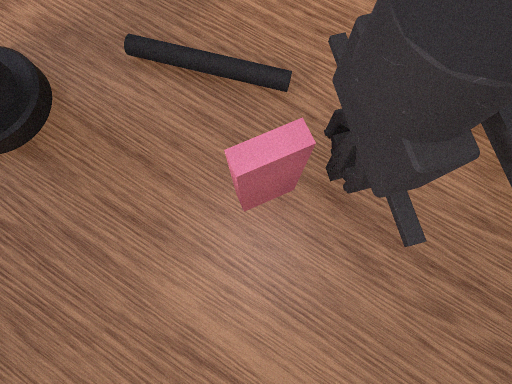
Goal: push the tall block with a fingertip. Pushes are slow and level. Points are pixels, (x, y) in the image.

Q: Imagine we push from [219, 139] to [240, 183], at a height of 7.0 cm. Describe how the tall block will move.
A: It starts to tip over.
